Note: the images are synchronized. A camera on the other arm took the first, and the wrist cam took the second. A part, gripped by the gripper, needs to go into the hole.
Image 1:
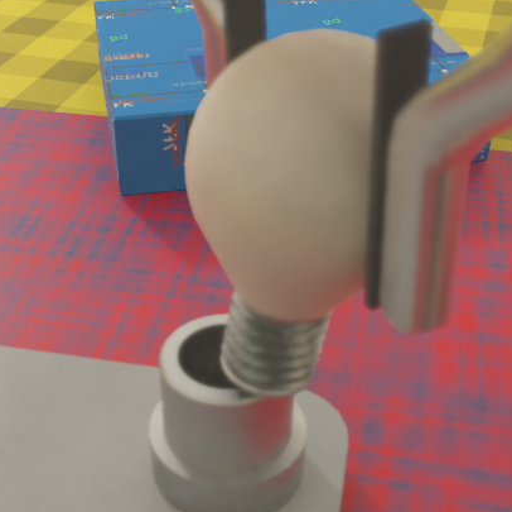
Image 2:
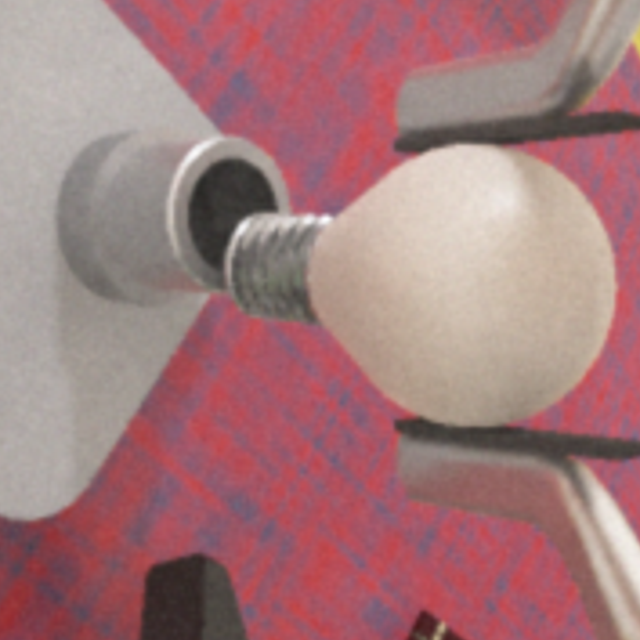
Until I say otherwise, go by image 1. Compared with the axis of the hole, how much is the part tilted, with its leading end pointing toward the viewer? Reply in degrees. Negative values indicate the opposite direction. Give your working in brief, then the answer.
If it were straight, the part would be seen about 48° from end-on
It's seen about 51° from end-on
Its rear end leans 51 - 48 = 3° away from the viewer, so its leading end points toward the viewer
So: +3
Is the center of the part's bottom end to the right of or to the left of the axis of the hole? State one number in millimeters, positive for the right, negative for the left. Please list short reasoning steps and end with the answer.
Leading end at (266, 367), hole at (227, 354)
Gap along the axis ≈ 1.0 mm
Pushed straight in, it lands at (265, 374)
Its miss has a component of 38.6 px to the right
Scale that way ≈ 7.88 px/mm
Offset = 38.6 / 7.88 = 4.9 mm
So: +4.9
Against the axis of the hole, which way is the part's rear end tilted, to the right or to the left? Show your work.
Leading end at (266, 367)
30 mm back along its center line: (319, 147)
If it were straight, that would be at (274, 148)
The difference has a component of 45.6 px to the right
At about 9.75 px/mm, that's 45.6 / 9.75 = 4.7 mm
Its rear end leans asin(4.7 / 30) = 9° that way, so its leading end points to the left
So: Right
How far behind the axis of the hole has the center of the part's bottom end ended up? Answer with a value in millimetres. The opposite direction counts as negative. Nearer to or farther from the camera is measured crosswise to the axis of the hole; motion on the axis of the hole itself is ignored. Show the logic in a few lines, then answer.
Image 1: leading end at (266, 367), hole at (227, 354)
Image 2: leading end at (257, 265), hole at (234, 215)
Let g be the gap along the axis, d the offset away from image 1's camera, and s the offset to the right in image 1
s ≈ 4.9 mm
In image 1 it looks -1.6 mm out along the axis: 0.76 g + 0.65 d - 0.02 s = -1.6
In image 2 it looks 5.5 mm across the axis (down is positive): -0.86 d + 0.52 s = 5.5
Solving: g = 1.0 mm, d = -3.4 mm
So: -3.4
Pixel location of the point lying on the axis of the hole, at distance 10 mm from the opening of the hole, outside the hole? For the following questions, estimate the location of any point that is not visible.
(227, 292)
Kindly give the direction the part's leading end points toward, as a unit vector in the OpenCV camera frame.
[-0.14, 0.78, 0.61]
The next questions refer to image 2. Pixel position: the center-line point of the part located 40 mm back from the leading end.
(591, 297)
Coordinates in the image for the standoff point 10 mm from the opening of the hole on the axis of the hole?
(295, 215)
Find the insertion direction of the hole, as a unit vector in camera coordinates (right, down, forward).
[-0.61, -0.04, 0.79]
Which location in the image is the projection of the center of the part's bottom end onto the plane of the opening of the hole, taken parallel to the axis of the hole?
(251, 264)
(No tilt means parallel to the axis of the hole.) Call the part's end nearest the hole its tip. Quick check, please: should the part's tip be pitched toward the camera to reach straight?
No
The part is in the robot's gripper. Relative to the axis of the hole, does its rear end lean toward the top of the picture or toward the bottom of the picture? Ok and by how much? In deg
Down, 3°
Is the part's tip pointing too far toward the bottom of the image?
No
